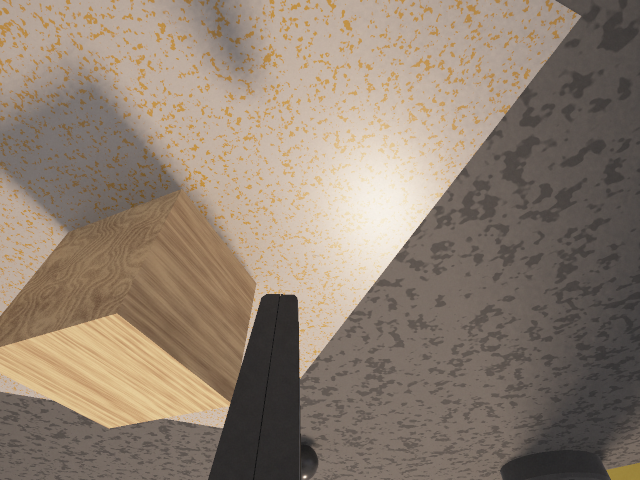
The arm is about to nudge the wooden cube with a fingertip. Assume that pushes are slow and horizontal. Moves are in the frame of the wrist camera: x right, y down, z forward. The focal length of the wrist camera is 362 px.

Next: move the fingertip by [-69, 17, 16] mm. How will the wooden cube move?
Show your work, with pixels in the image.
The push goes from [281, 301] to [69, 344].
In the image, it goes mostly left.
The center of mass is at [144, 311]. Projected to the push's height, it's at [118, 369].
The push's line passes above the center of mass.
Pushing left, above the center of mass, turns it counterclockwise.
Answer: It slides, and turns counterclockwise by about 35° (seen from above).

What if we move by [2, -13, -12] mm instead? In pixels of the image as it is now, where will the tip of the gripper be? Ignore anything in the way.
[283, 257]

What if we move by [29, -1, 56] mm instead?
[361, 277]

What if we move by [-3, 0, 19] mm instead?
[278, 291]
